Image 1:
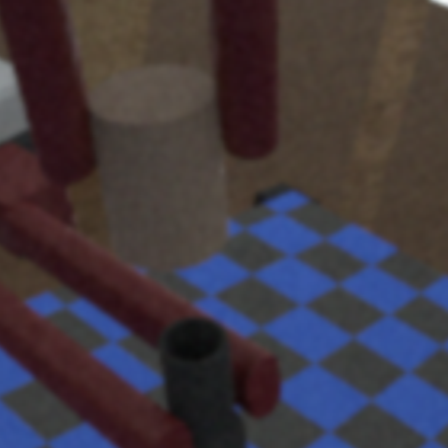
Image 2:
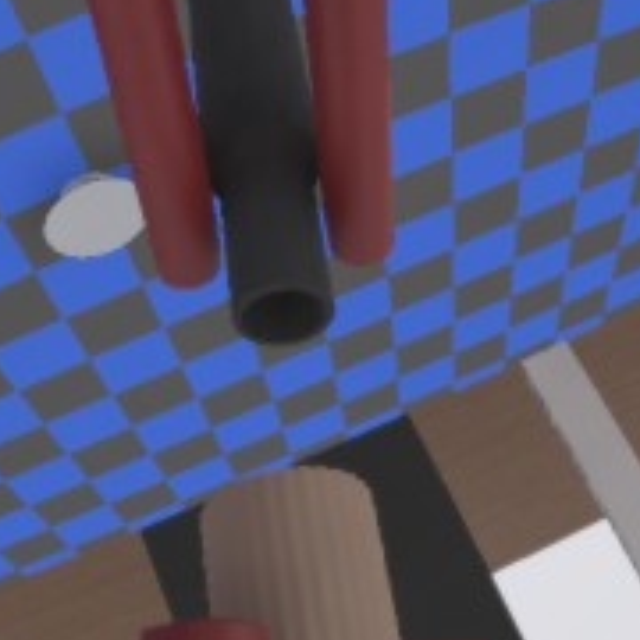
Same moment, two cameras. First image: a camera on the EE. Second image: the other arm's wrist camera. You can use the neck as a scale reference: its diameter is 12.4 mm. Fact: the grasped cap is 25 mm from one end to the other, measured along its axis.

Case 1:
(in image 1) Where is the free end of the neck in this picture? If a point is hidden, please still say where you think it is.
[193, 340]
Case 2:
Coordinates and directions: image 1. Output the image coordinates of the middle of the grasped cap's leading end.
[170, 235]
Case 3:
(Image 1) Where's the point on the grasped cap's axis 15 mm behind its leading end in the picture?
[159, 152]
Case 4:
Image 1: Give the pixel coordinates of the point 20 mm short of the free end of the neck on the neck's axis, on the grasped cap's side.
[182, 251]
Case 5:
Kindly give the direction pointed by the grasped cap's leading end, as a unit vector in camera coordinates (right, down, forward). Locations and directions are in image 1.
[0.15, 0.82, 0.56]
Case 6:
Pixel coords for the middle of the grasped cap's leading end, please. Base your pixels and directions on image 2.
[286, 510]
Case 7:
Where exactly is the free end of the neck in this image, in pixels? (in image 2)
[284, 317]
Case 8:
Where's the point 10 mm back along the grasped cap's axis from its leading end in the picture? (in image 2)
[299, 597]
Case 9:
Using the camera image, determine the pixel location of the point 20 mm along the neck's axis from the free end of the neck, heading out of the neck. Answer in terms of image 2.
[303, 466]
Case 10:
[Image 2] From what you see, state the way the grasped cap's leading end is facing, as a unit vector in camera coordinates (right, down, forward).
[-0.10, -0.80, 0.60]
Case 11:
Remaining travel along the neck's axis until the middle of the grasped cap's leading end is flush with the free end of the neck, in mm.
25 mm
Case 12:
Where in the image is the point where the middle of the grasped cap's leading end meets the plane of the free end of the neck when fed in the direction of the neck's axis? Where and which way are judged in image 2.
[264, 322]
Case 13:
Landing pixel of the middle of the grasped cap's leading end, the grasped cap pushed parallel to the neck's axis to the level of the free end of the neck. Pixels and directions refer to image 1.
[184, 348]
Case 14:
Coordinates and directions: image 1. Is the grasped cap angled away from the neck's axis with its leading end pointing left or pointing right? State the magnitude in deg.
0 deg
